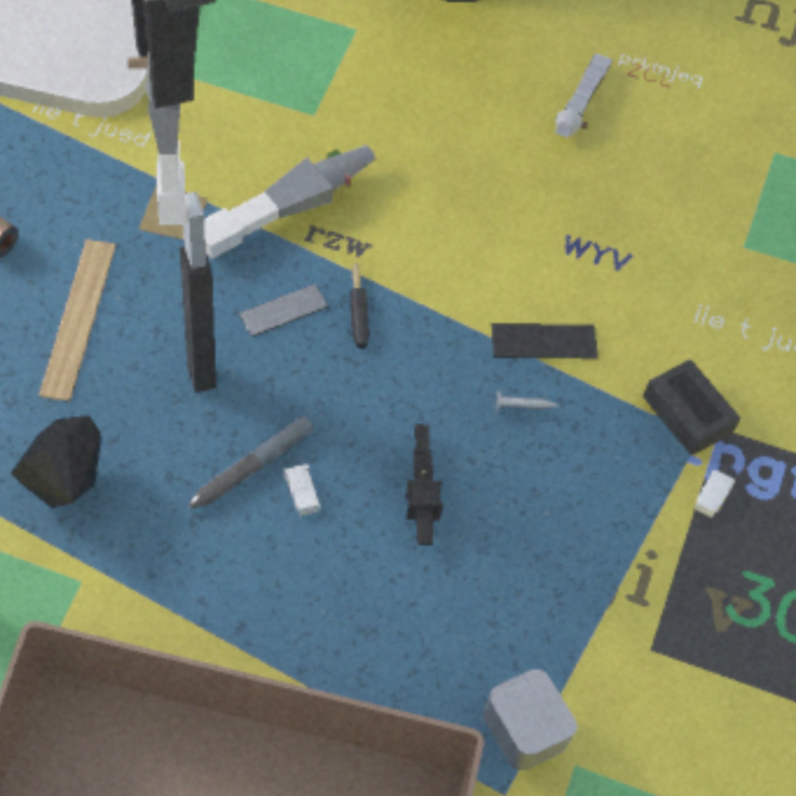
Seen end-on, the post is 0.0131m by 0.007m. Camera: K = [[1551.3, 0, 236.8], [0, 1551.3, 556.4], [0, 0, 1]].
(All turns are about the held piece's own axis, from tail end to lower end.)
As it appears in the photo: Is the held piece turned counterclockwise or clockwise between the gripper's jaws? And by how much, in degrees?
clockwise, 14°
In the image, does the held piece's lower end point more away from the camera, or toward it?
away
